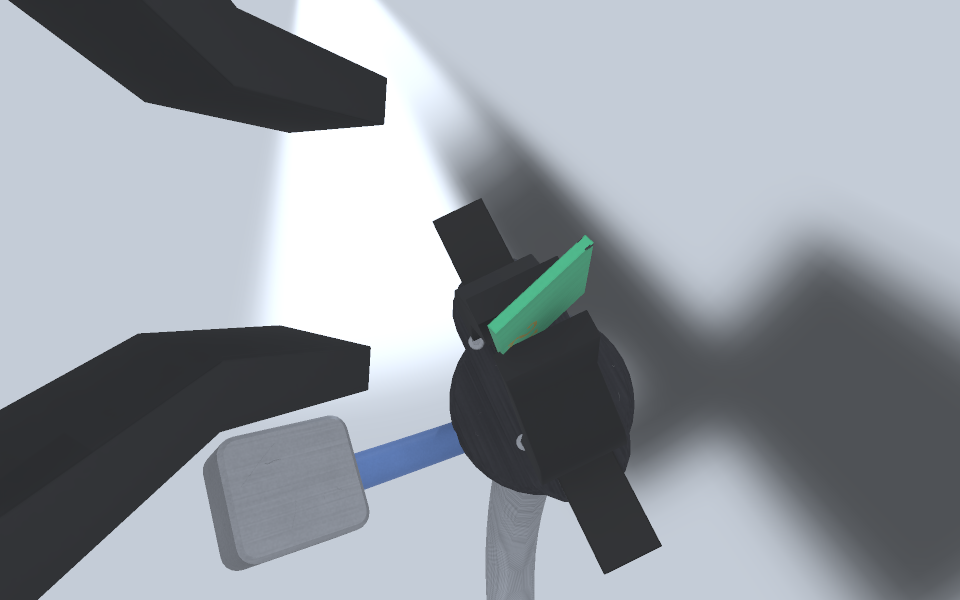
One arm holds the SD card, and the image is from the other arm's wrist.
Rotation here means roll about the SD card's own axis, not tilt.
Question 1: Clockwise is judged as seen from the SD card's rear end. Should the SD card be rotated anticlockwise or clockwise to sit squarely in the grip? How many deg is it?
18° anticlockwise
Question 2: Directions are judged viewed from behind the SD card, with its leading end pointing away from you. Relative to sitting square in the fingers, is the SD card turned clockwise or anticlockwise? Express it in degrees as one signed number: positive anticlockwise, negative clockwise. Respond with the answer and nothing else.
-18
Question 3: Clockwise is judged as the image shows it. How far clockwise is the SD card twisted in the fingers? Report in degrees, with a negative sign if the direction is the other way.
-18
